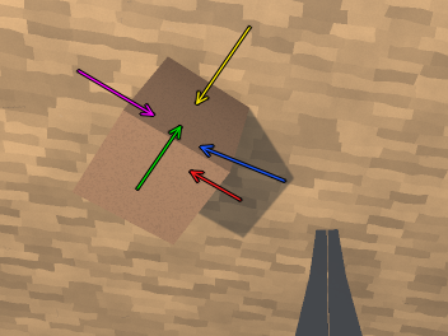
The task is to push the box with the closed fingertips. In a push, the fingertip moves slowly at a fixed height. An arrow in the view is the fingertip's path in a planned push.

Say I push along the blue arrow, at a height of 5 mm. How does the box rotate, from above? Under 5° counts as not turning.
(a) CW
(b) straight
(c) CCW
a

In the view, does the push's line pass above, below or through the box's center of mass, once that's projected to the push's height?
Below it

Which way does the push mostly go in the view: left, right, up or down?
left
